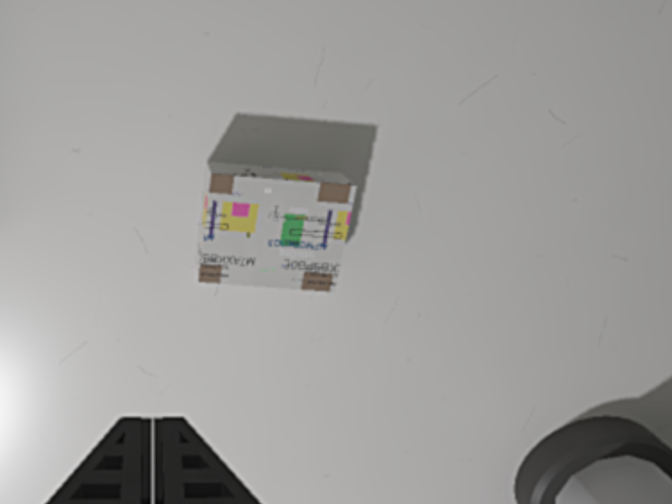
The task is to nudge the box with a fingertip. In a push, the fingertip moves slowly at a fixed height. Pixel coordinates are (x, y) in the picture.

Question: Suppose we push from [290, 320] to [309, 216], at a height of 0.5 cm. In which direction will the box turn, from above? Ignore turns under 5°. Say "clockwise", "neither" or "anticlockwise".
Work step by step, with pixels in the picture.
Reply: In the picture, it goes mostly up.
The center of mass is at [270, 226]. Projected to the push's height, it's at [267, 221].
The push's line passes right of the center of mass.
Pushing up, right of the center of mass, turns it counterclockwise.
Answer: anticlockwise
